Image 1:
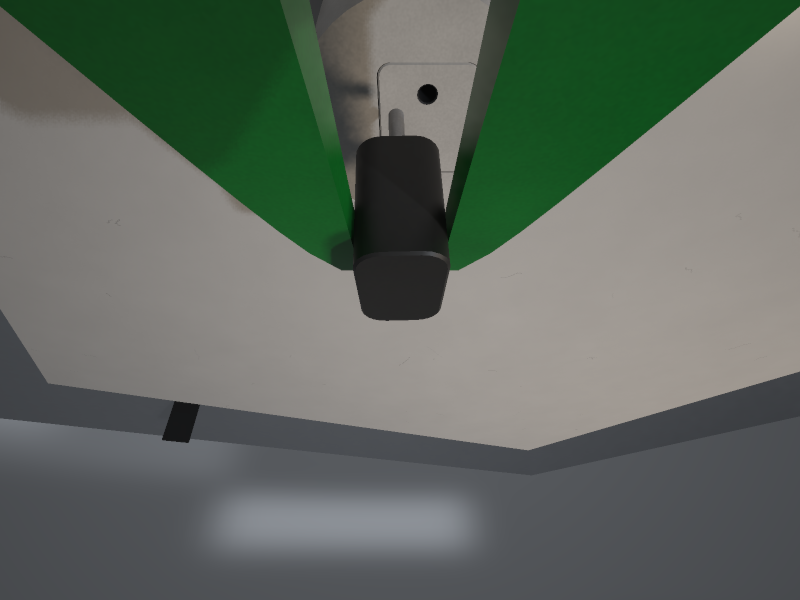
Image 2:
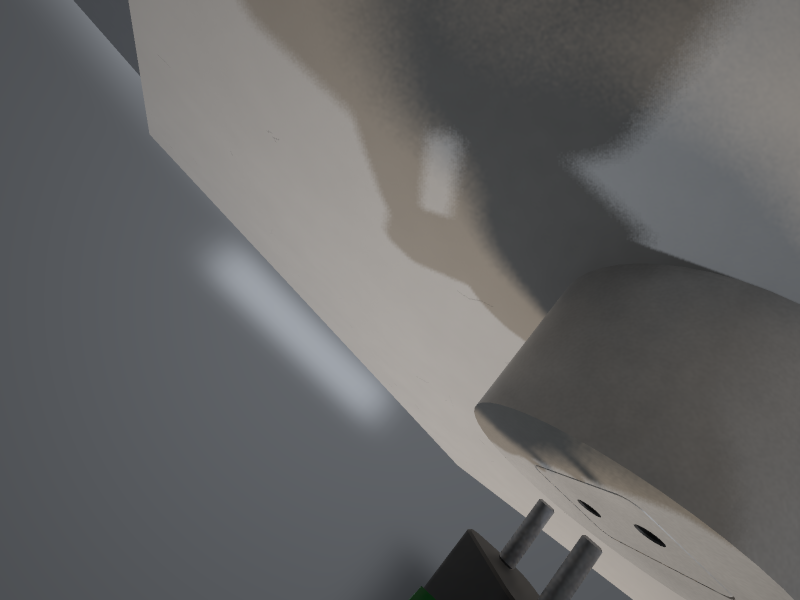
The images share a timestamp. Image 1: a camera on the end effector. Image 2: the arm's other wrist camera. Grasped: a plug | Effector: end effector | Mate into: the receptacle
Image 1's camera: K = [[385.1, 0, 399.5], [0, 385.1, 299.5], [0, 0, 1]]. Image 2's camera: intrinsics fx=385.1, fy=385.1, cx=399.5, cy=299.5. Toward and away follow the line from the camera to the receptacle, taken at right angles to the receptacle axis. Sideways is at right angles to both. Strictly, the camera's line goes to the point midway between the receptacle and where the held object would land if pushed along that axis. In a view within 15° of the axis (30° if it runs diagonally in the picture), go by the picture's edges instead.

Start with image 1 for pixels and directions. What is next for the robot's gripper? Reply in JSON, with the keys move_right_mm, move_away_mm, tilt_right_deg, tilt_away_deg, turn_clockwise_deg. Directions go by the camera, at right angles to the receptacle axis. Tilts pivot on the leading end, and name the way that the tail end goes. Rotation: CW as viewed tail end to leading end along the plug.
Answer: {"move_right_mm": 9.3, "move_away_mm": -0.2, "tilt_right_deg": -1, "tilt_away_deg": -8, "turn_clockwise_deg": 0}

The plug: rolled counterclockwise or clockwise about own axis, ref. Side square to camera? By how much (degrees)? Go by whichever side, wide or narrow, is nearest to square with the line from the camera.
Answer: clockwise, 1.2 degrees

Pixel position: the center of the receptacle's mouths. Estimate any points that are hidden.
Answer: [425, 124]

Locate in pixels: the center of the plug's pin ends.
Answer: [396, 140]

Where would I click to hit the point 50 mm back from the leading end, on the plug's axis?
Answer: [401, 284]

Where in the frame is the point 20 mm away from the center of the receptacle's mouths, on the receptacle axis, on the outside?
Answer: [428, 164]

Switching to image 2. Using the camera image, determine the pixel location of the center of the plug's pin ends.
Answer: [568, 520]

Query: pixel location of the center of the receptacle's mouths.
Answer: [616, 520]

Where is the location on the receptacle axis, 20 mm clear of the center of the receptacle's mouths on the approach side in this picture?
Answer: [571, 599]

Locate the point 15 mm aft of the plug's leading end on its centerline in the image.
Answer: [528, 576]

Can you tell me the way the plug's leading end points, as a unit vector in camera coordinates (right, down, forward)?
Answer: [0.66, -0.74, 0.16]

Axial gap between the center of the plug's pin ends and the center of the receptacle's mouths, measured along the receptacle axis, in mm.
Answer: 8 mm

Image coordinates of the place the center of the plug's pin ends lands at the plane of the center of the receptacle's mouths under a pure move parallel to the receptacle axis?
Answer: [585, 492]

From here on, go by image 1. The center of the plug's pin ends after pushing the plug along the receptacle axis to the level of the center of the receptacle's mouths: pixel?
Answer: [396, 126]

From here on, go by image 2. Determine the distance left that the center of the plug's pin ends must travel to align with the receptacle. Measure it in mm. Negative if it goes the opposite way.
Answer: -8

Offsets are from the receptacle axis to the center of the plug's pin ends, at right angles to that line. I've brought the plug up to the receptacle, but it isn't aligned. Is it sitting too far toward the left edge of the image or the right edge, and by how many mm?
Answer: The left edge, 8 mm
